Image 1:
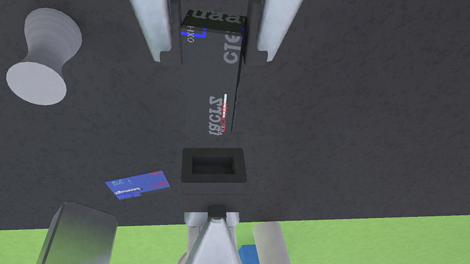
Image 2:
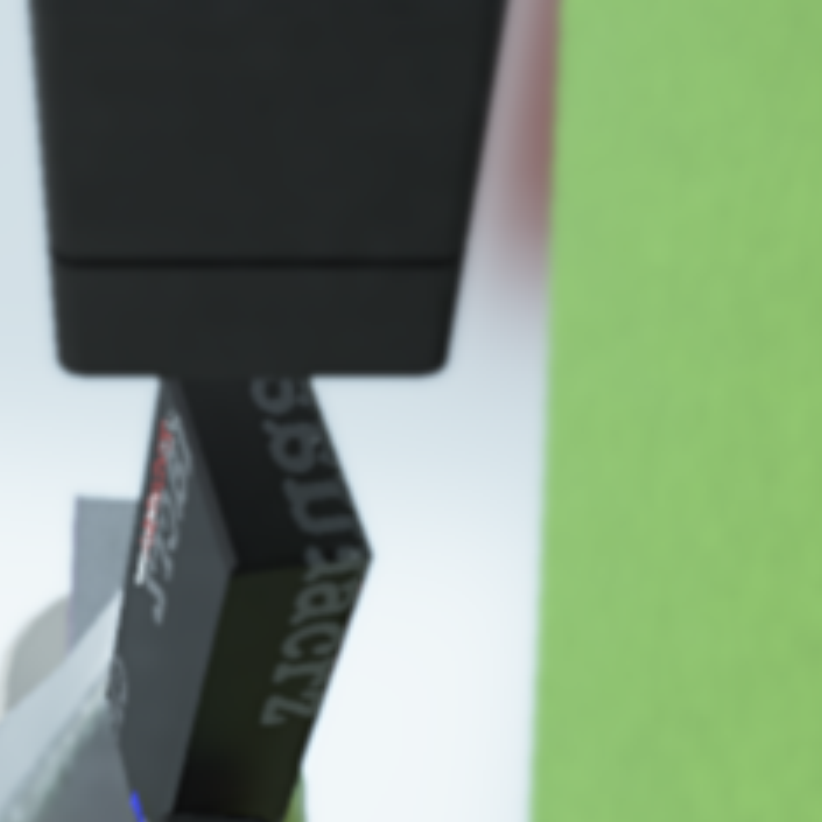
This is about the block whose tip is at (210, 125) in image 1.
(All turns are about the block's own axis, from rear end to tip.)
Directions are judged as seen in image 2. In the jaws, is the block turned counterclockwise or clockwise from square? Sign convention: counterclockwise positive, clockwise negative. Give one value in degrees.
14
